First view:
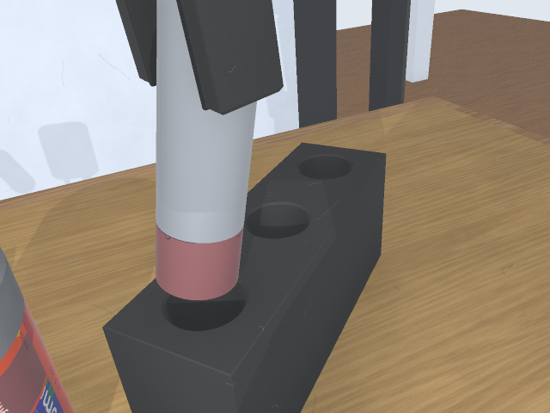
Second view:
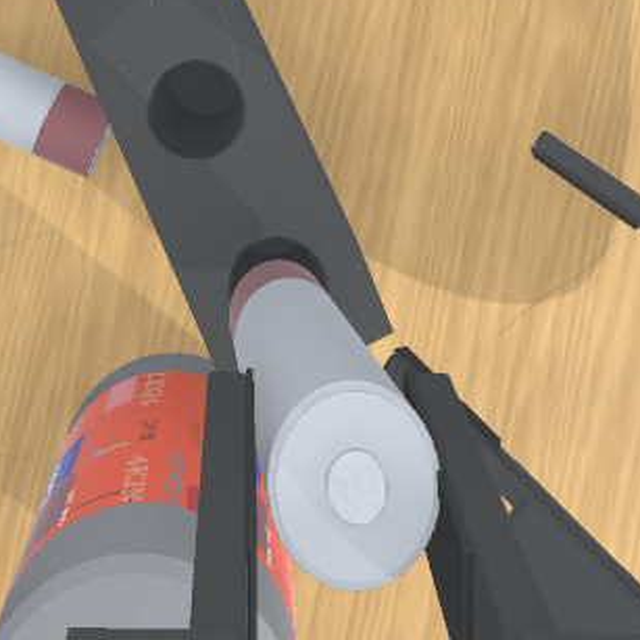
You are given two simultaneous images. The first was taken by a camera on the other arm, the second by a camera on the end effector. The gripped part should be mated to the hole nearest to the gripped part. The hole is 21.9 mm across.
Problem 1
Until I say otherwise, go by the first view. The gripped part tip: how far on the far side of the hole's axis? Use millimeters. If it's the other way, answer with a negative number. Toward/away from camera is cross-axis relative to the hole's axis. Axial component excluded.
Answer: -0.4

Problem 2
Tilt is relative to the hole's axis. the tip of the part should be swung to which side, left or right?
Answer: right

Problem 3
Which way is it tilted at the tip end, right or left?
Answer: left
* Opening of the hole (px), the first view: [205, 299]
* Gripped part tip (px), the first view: [197, 274]
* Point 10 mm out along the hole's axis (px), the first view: [199, 269]
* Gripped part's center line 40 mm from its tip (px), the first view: [205, 126]
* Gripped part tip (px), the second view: [278, 314]
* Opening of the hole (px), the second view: [276, 290]
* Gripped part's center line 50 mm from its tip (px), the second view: [323, 413]
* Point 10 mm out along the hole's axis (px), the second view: [278, 312]
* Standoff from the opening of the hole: 8.8 mm
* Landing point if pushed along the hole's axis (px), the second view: [277, 295]
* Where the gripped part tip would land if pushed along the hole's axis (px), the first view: [202, 301]

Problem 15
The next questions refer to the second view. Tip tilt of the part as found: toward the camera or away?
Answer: As found, the tip is tilted 10° away from the camera.

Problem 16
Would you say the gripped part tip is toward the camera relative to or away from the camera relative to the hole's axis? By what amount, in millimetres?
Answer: Away, 1.0 mm
